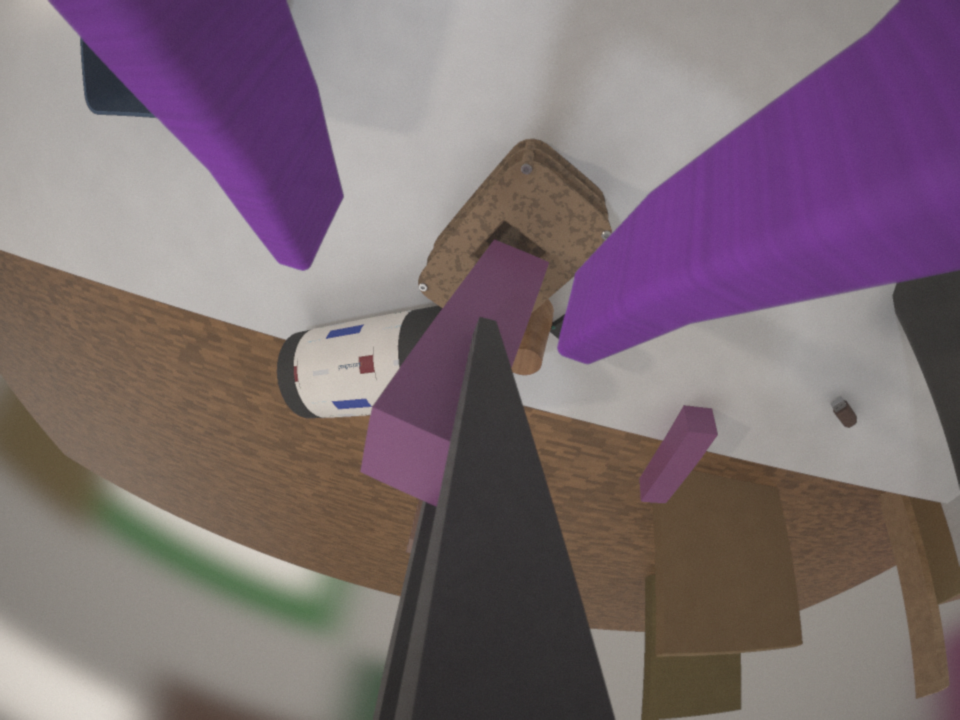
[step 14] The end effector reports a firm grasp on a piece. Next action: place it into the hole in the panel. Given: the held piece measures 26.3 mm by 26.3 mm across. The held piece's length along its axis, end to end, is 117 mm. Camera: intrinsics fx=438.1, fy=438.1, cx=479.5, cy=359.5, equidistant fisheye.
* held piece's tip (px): (512, 275)
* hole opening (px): (508, 255)
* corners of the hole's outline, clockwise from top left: (504, 221), (547, 254), (513, 286), (471, 257)
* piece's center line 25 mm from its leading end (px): (499, 298)
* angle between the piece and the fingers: 16°
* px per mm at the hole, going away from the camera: 1.7
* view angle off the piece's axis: 25°
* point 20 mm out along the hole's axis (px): (504, 278)
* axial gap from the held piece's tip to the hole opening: 16.6 mm
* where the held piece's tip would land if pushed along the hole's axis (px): (515, 256)
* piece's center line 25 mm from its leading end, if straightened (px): (506, 309)

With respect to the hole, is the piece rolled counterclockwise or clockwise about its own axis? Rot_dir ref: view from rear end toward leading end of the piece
counterclockwise

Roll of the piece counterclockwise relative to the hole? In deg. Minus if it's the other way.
21

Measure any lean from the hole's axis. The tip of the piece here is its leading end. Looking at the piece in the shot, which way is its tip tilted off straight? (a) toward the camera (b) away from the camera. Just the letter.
b

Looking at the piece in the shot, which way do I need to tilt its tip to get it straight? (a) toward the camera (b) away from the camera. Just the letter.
a
